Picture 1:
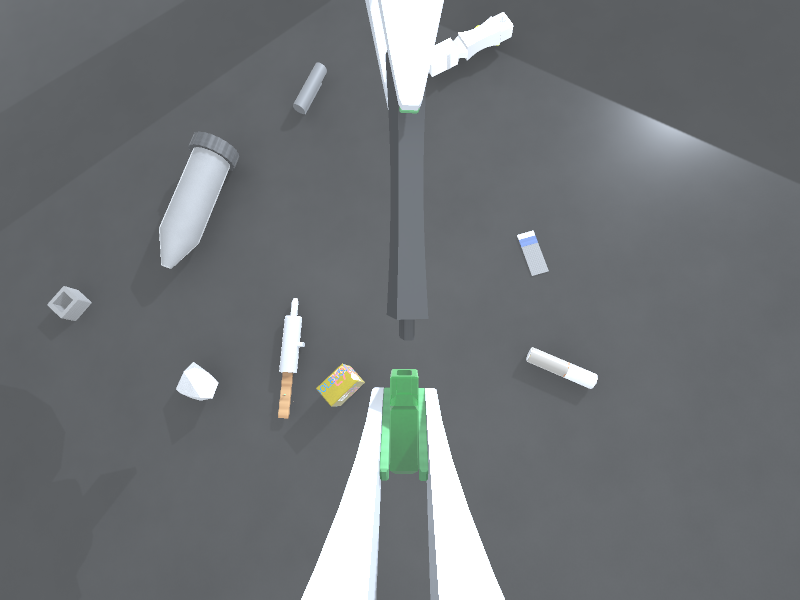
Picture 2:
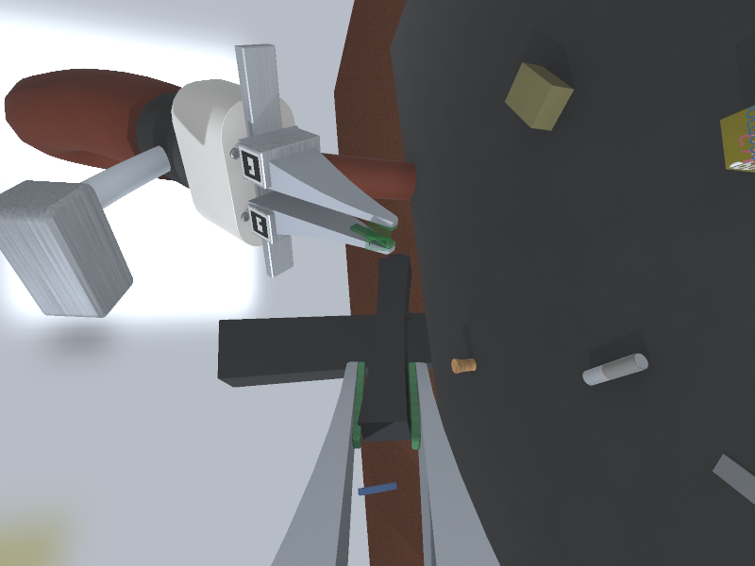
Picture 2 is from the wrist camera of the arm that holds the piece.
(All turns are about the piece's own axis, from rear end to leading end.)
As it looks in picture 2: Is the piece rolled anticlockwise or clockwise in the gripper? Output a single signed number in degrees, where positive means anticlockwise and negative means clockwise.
+10
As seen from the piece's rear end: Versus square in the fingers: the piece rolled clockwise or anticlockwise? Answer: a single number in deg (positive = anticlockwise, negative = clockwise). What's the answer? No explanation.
+10
